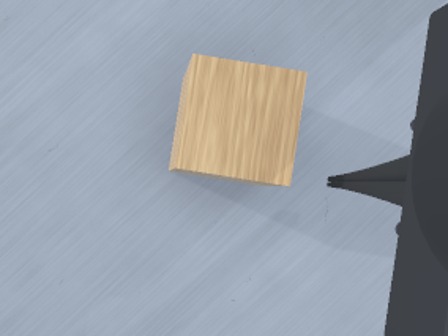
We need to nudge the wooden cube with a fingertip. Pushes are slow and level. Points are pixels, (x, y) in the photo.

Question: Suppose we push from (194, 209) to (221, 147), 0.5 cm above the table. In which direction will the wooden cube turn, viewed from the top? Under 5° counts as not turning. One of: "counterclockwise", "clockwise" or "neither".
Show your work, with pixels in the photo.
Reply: In the photo, it goes mostly up.
The center of mass is at (230, 126). Projected to the push's height, it's at (223, 131).
The push's line passes through the center of mass.
Pushing up, through the center of mass, slides it with almost no turn.
Answer: neither
